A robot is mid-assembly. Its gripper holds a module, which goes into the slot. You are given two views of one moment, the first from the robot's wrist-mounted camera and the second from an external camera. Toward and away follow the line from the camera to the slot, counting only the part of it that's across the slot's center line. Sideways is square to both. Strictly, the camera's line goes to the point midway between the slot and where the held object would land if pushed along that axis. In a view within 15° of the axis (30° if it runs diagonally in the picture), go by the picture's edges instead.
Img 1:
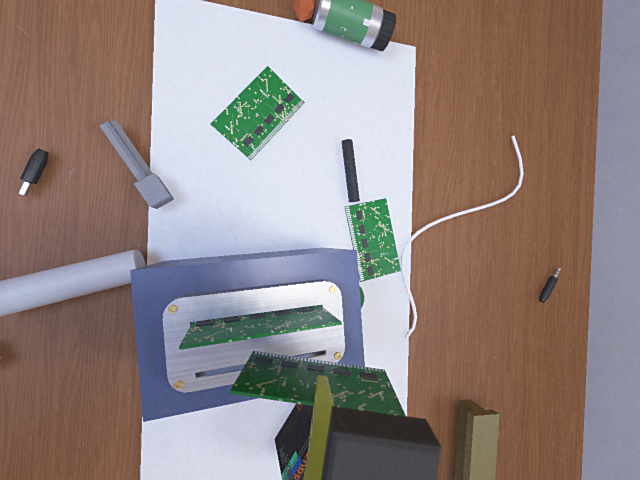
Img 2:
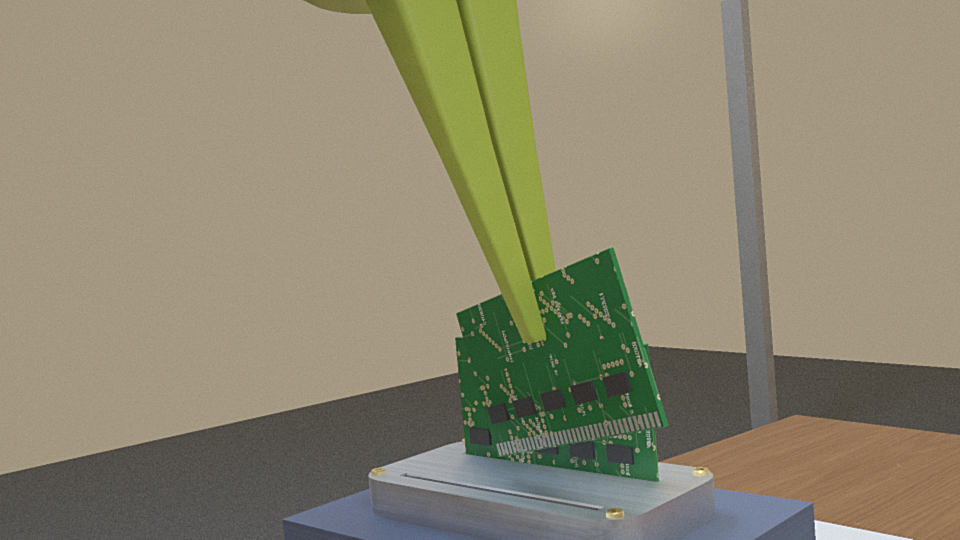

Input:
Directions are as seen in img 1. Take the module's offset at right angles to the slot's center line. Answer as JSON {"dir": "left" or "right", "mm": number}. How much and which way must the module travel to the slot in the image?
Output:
{"dir": "left", "mm": 29}

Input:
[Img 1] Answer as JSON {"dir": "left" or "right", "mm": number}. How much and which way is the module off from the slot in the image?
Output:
{"dir": "right", "mm": 29}

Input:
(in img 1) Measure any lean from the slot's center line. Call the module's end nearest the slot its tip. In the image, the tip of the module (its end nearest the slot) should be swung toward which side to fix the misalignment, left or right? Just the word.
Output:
left

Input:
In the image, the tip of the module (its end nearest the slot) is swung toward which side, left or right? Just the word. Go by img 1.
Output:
right

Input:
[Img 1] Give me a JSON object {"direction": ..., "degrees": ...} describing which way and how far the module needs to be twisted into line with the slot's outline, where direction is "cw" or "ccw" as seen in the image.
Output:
{"direction": "ccw", "degrees": 12}
